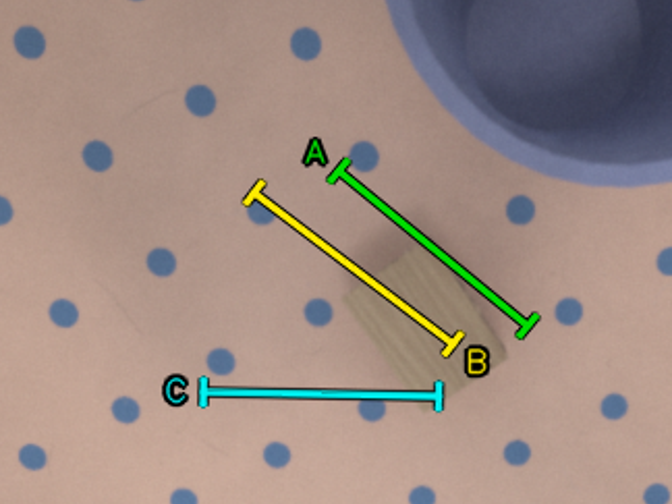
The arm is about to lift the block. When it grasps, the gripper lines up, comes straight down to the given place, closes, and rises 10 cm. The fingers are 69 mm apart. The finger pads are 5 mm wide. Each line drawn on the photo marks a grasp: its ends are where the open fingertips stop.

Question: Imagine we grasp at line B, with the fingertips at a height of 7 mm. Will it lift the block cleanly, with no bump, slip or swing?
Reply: No
